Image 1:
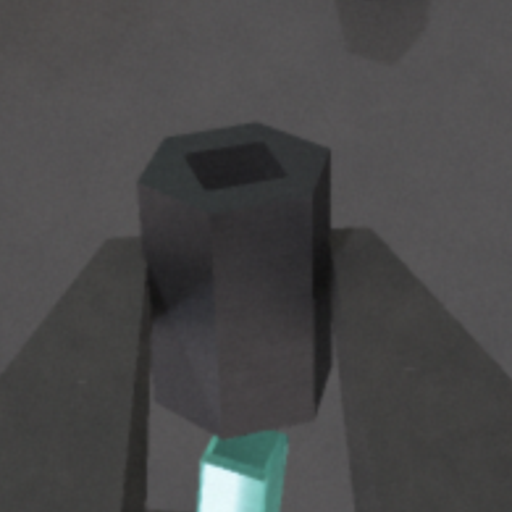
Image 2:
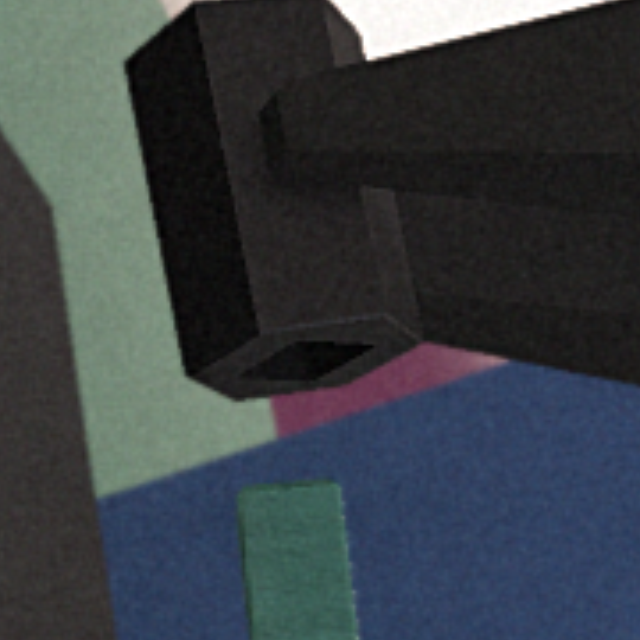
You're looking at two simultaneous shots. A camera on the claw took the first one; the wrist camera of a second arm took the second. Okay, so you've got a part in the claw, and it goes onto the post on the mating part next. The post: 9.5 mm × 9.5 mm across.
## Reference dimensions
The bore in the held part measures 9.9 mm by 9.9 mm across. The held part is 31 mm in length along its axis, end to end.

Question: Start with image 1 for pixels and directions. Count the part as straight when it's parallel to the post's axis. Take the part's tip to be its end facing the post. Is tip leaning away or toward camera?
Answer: toward

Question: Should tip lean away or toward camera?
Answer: away

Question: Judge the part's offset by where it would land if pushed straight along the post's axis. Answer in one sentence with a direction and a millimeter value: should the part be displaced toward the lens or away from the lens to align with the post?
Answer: It should be displaced 3.1 mm away from the lens.

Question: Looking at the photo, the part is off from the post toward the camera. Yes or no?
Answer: Yes

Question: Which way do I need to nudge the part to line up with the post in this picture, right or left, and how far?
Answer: Right, 1.0 mm

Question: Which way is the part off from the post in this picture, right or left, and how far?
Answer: Left, 1.0 mm

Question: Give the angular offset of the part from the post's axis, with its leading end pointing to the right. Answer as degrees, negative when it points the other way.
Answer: 7

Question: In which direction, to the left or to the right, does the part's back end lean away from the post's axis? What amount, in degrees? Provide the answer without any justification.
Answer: left, 7°
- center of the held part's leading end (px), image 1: (244, 385)
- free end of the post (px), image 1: (246, 442)
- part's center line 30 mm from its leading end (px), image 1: (235, 174)
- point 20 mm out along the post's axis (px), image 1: (257, 329)
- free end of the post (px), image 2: (286, 496)
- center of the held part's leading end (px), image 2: (306, 361)
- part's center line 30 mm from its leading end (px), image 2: (245, 58)
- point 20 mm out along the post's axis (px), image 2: (264, 299)
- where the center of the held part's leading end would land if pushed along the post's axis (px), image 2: (321, 493)
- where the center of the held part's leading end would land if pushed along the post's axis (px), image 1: (237, 459)

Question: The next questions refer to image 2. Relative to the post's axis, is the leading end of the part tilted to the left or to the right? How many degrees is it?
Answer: right, 5°

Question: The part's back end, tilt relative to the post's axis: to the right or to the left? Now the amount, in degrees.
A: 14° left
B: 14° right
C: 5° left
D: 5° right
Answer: C
